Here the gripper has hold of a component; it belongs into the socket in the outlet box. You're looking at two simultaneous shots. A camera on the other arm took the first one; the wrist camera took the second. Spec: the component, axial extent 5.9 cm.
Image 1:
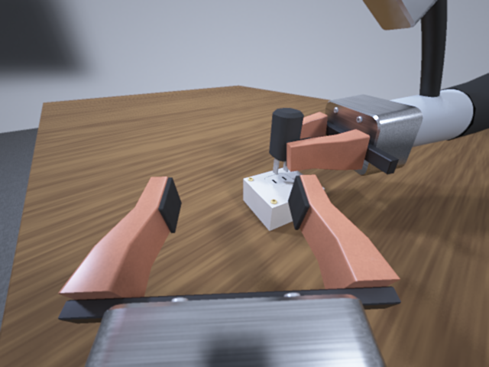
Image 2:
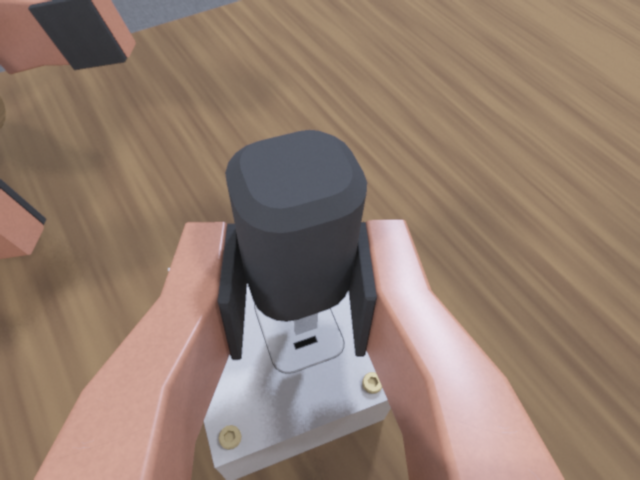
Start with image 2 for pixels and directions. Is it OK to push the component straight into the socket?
Yes. It's lined up and straight, so slide it straight in.
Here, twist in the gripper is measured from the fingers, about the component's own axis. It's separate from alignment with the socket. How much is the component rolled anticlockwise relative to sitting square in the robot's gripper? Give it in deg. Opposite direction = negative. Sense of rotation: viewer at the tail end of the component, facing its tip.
19
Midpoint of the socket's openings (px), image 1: [279, 179]
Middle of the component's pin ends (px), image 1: [280, 172]
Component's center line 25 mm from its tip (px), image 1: [283, 149]
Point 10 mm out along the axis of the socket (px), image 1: [280, 171]
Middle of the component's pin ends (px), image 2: [298, 310]
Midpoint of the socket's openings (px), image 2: [298, 323]
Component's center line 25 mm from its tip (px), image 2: [297, 265]
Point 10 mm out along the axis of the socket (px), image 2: [298, 309]
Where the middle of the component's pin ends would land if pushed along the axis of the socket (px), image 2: [298, 323]
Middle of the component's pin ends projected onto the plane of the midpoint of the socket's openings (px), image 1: [279, 179]
